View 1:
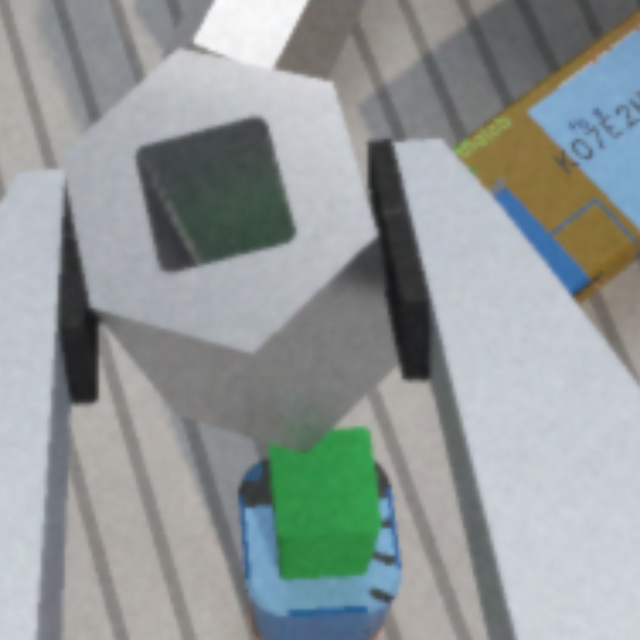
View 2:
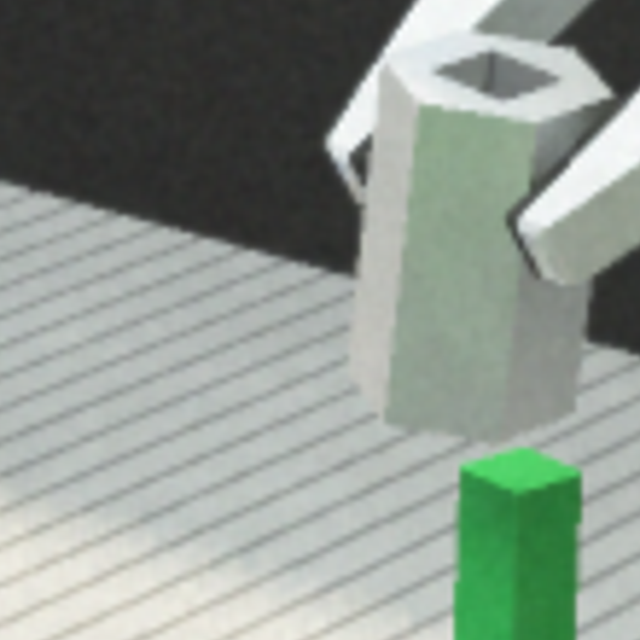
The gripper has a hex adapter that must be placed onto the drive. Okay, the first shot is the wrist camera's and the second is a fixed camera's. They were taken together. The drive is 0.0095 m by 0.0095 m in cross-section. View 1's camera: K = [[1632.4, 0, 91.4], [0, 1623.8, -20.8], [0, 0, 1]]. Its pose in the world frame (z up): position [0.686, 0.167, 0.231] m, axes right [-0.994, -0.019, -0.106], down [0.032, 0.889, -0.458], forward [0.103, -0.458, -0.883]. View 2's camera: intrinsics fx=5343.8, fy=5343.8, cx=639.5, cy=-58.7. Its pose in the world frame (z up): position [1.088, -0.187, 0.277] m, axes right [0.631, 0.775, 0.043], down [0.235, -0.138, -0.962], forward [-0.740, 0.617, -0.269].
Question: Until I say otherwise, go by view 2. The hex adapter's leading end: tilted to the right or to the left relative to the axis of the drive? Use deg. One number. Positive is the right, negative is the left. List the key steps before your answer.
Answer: Leading end at [460, 394]
30 mm back along its center line: [491, 123]
If it were straight, that would be at [470, 113]
The difference has a component of 21.7 px to the right
At about 10.03 px/mm, that's 21.7 / 10.03 = 2.2 mm
Its top leans asin(2.2 / 30) = 4° that way, so its leading end points to the left
=> -4

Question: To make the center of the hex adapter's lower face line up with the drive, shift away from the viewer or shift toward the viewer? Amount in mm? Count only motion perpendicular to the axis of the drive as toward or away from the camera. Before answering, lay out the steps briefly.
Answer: Leading end at [460, 394], drive at [521, 469]
Gap along the axis ≈ 11.9 mm
Pushed straight on, it lands at [456, 504]
Its miss has a component of 37.6 px toward the viewer
Scale that way ≈ 3.57 px/mm
Offset = 37.6 / 3.57 = 10.5 mm
=> 10.5 mm away

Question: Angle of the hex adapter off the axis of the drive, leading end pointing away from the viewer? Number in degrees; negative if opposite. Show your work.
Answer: If it were straight, the hex adapter would be seen about 69° from end-on
It's seen about 65° from end-on
Its top leans 69 - 65 = 4° toward the viewer, so its leading end points away from the viewer
=> 4

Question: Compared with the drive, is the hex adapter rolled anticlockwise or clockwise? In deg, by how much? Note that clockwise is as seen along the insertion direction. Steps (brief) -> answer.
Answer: Across its leading end, its midline runs from [385, 359] to [537, 430]
Matched to the drive, that would run from [395, 356] to [526, 434]
So it's rolled about 8° anticlockwise
=> 8 degrees anticlockwise
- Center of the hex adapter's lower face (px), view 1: [273, 324]
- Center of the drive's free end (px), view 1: [324, 481]
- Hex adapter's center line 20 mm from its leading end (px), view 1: [243, 257]
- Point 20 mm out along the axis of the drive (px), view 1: [329, 436]
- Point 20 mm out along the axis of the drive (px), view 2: [528, 287]
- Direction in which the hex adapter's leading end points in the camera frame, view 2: [-0.12, 0.93, 0.35]
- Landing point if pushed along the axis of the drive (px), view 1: [274, 357]

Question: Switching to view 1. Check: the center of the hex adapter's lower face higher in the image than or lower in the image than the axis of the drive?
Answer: Higher
